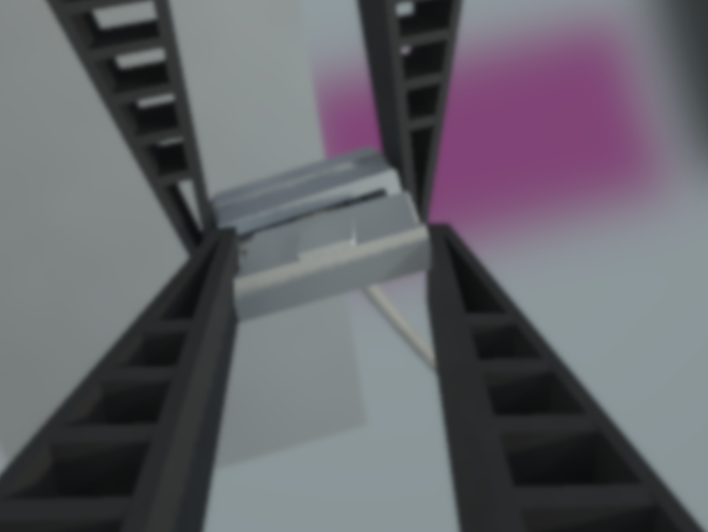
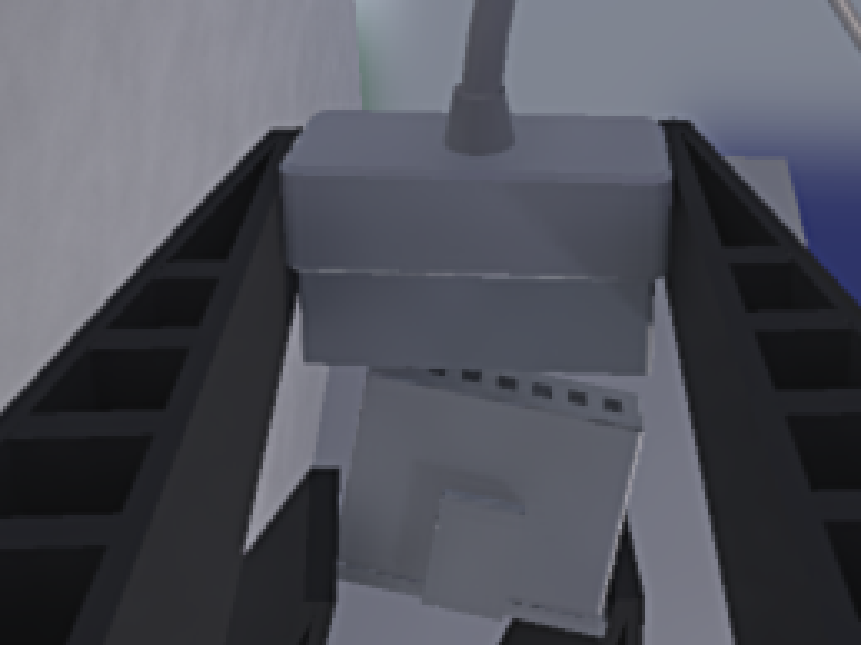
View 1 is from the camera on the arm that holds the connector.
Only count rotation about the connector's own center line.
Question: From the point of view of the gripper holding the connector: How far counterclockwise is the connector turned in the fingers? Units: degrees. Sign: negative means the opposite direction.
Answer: +15
